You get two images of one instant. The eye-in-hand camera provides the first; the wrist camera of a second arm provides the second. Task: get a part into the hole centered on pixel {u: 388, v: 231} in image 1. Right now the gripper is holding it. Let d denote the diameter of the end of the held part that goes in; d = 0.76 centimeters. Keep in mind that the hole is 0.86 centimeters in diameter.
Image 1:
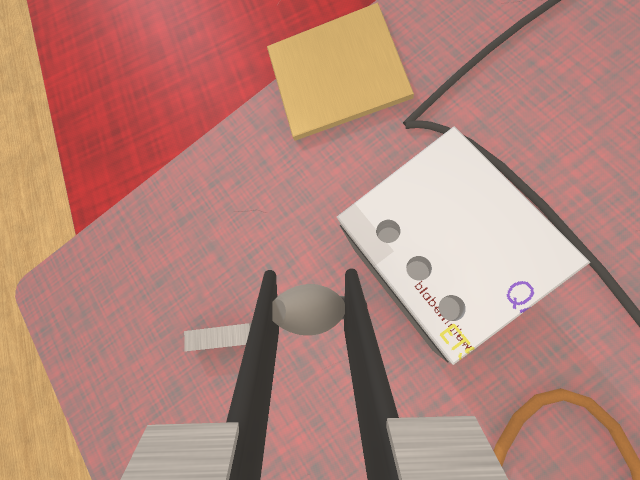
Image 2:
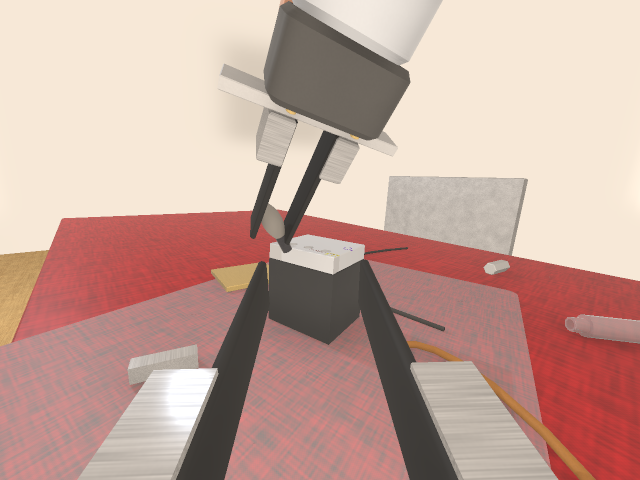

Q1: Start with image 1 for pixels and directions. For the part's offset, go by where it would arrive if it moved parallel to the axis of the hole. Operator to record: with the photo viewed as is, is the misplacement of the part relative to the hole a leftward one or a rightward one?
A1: Leftward

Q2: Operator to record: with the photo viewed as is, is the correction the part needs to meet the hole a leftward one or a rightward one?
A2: Rightward

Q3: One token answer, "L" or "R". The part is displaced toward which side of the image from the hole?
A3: L

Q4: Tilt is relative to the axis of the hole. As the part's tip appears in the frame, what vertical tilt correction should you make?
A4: Tip tilted down

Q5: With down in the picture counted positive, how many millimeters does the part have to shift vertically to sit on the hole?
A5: -26.8 mm

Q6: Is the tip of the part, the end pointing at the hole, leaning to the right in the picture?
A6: Yes

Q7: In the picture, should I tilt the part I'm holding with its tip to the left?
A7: Yes

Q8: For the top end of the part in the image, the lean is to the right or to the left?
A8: left
